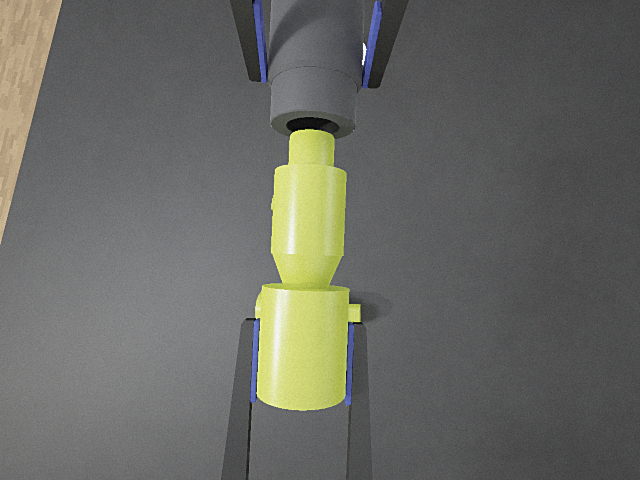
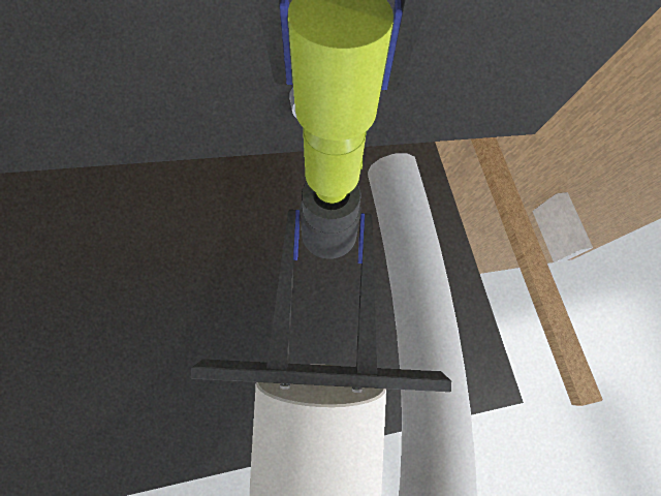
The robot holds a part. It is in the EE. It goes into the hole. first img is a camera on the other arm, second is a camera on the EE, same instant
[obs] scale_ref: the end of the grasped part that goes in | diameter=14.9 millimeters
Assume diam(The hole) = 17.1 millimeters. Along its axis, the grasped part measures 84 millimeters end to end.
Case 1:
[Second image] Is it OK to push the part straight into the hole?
Yes. It's lined up and straight, so slide it straight in.
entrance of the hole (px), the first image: x=312, y=127
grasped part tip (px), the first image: x=312, y=137
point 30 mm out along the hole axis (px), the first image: x=308, y=216
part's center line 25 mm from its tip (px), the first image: x=309, y=211
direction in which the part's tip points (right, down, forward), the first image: [0.04, -1.00, 0.05]
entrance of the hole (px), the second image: x=331, y=193
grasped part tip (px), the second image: x=331, y=190
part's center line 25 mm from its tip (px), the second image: x=333, y=155
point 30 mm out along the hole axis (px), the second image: x=333, y=152
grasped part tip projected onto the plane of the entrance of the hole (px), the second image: x=331, y=193
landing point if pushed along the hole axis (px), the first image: x=312, y=127
